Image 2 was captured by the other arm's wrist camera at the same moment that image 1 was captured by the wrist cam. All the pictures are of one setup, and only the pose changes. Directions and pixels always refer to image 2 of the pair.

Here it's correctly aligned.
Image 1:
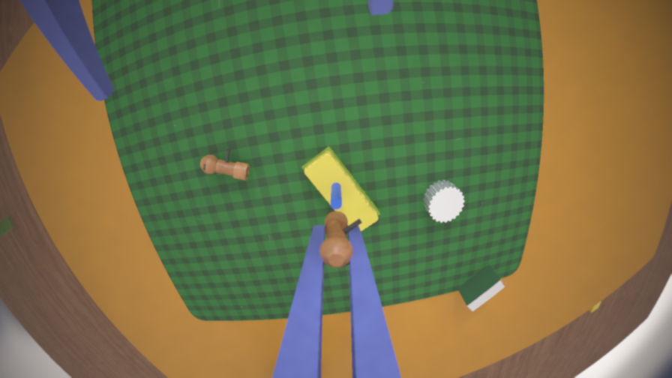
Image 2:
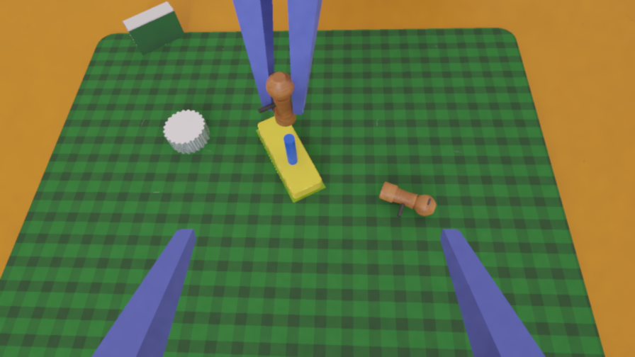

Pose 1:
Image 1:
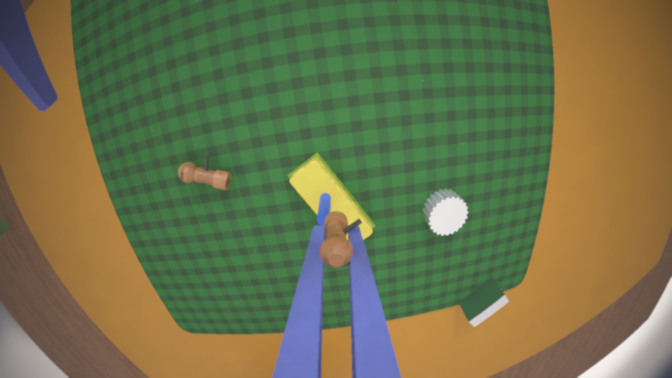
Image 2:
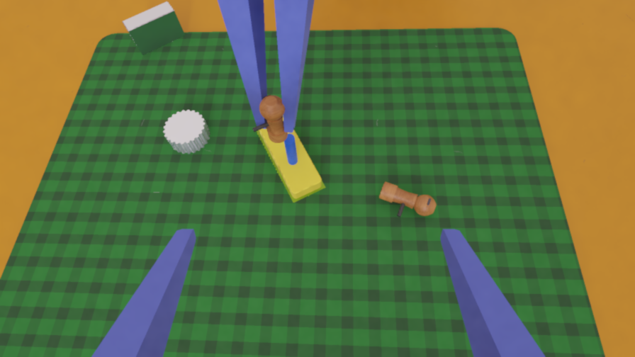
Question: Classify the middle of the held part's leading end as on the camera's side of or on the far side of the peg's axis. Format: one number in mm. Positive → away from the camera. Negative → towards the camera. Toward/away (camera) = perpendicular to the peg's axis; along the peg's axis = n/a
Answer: 3
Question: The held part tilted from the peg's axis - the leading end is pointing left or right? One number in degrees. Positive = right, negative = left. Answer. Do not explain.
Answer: 0
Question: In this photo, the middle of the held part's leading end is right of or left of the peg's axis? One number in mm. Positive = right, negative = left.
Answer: -7

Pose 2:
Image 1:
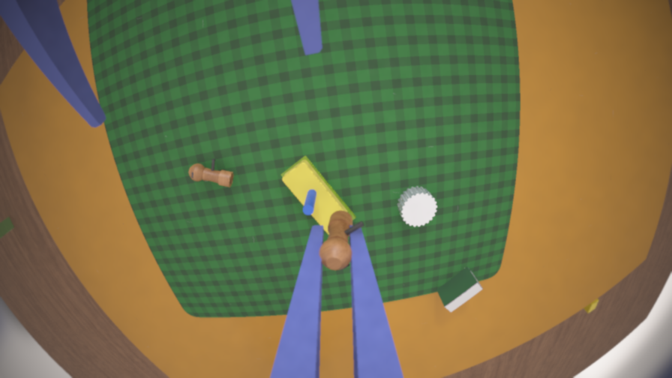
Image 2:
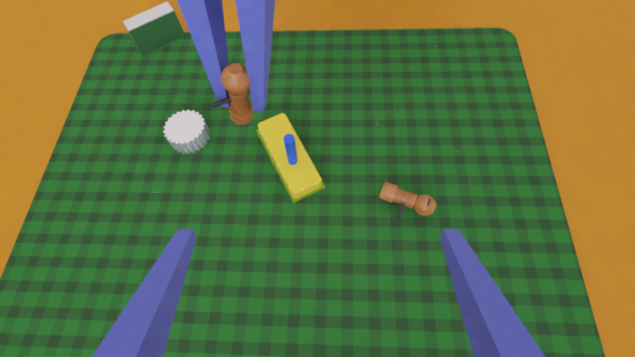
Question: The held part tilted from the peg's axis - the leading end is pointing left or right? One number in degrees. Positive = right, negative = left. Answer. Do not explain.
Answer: -7
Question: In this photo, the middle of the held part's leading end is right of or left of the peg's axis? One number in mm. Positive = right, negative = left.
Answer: -25

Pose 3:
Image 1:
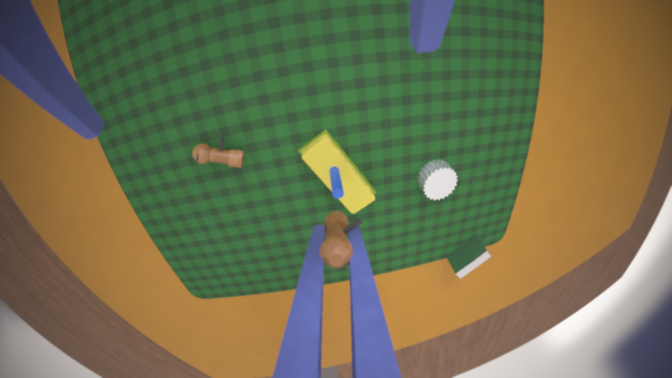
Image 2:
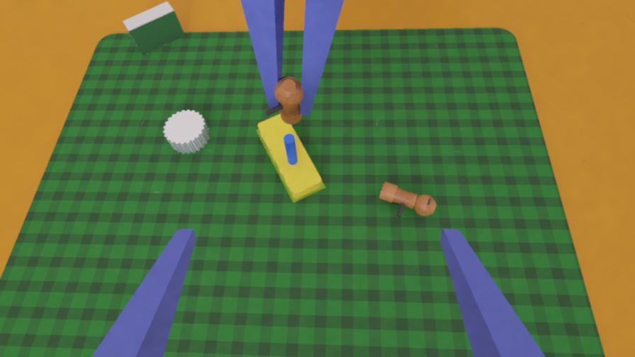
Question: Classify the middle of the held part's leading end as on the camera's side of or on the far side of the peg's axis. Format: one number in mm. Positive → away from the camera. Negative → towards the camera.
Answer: -1
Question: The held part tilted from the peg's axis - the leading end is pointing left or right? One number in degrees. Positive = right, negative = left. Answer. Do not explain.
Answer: -1
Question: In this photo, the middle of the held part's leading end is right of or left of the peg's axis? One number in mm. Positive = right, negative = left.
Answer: 4

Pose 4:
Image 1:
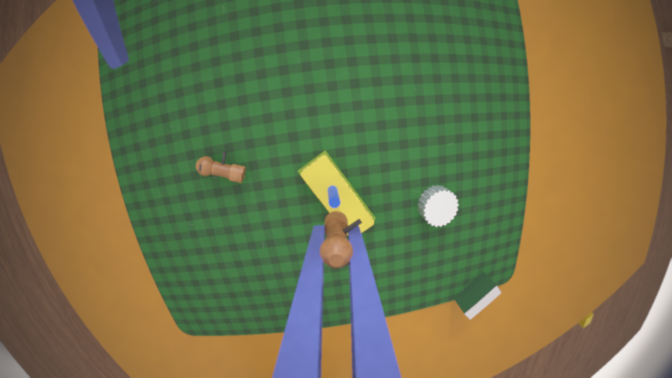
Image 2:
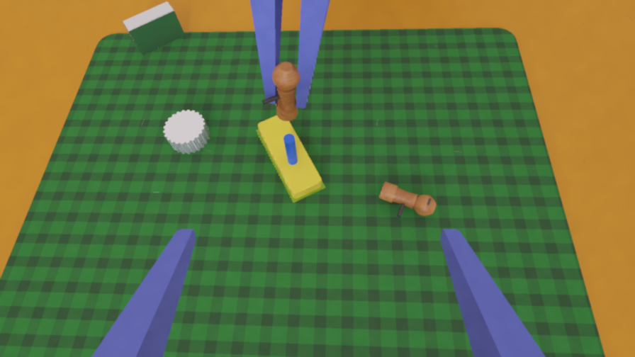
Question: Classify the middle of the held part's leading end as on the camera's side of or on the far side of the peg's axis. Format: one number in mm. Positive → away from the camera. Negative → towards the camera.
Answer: 3
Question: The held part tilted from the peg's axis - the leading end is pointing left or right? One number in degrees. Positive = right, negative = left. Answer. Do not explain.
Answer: -5
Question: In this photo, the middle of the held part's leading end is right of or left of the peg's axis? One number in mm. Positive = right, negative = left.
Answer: 1
